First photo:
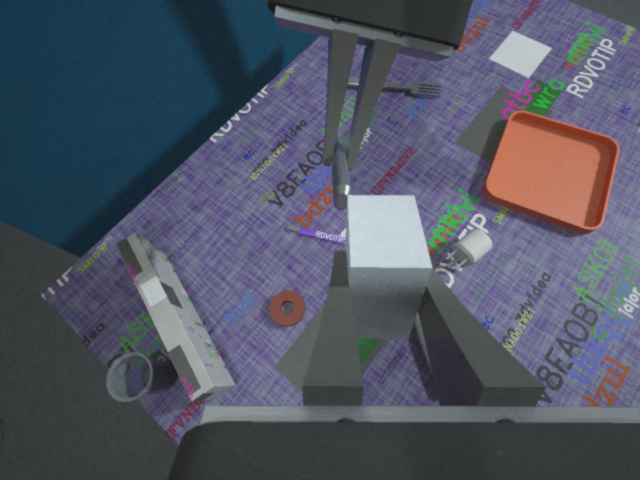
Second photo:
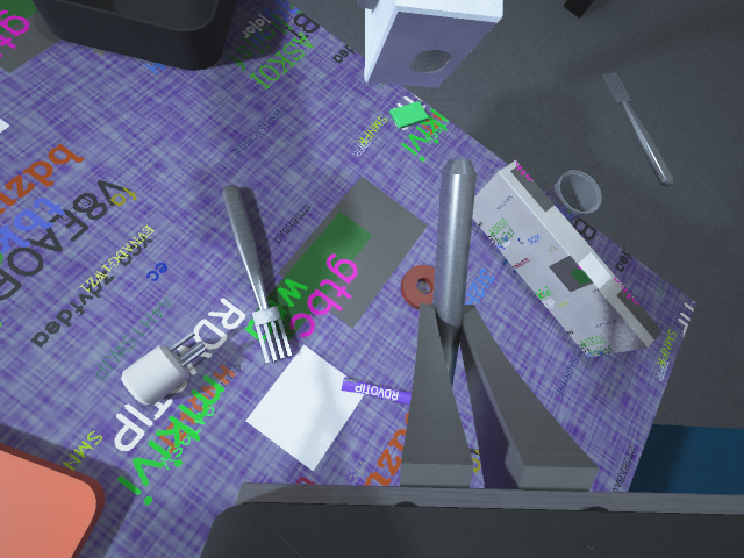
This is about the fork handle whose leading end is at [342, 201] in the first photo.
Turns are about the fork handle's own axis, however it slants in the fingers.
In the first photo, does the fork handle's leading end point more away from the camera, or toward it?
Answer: Toward
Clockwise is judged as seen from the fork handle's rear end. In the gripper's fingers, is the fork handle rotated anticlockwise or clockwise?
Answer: Clockwise
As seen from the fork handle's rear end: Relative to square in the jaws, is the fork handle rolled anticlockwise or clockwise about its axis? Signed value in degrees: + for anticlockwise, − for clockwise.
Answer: -9
